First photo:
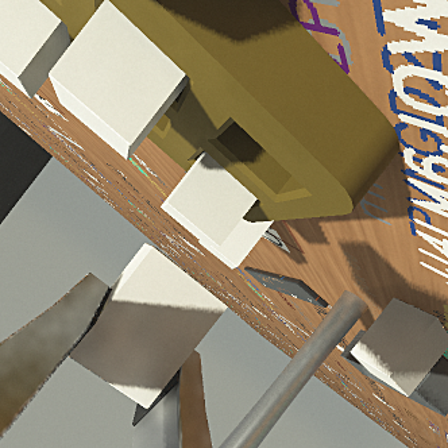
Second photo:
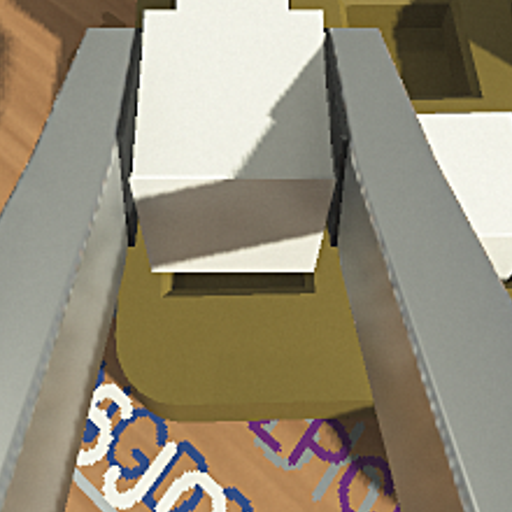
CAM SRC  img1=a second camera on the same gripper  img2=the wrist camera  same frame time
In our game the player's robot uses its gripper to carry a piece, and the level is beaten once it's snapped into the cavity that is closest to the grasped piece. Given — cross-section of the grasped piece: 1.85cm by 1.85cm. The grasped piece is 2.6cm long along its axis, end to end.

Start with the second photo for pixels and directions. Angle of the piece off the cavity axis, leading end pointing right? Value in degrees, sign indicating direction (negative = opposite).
0
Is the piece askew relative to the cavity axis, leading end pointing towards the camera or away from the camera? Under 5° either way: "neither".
neither
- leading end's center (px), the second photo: (232, 195)
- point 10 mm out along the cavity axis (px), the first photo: (228, 201)
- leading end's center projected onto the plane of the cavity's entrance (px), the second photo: (232, 271)
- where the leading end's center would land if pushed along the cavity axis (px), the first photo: (270, 162)
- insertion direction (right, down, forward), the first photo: [0.62, -0.79, -0.02]
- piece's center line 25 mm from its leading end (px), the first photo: (111, 365)
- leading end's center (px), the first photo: (184, 272)
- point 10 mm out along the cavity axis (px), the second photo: (236, 194)
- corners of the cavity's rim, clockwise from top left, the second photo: (173, 161), (295, 158), (305, 284), (170, 287)
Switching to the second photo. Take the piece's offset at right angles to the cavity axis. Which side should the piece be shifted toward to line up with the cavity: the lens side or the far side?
the far side
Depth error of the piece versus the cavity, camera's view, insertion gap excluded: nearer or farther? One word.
nearer
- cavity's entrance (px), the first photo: (256, 165)
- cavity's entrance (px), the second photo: (236, 219)
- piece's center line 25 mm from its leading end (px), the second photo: (232, 92)
